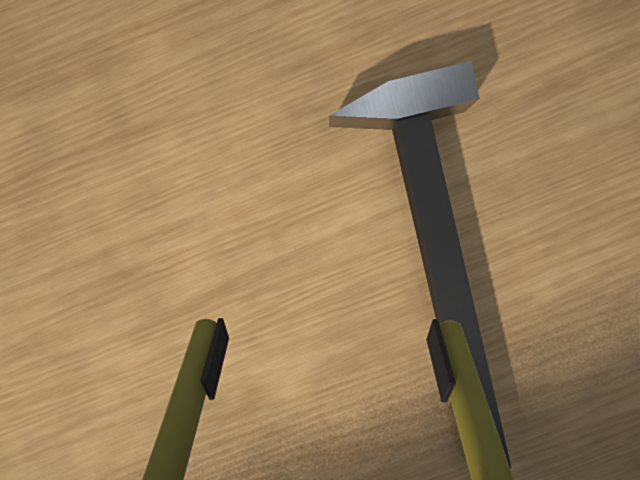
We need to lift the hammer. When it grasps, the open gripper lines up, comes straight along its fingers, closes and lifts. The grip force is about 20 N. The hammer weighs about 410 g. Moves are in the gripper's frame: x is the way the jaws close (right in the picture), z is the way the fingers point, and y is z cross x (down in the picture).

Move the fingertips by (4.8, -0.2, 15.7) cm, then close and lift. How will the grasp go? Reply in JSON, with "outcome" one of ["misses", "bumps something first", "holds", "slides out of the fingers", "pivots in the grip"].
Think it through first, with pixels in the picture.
Open fingertips: (347, 129) and (450, 128)
Their height above the table: 1.4 cm
Way in: clear.
The fingers overlap it by 1.0 cm from their tips.
Width at the pads: 2.4 cm
Once gripped, the pads press on it about 5° from head-on.
Weight: about 410 g
Center of mass: (417, 129)
The pads can hold that.
Answer: {"outcome": "holds"}
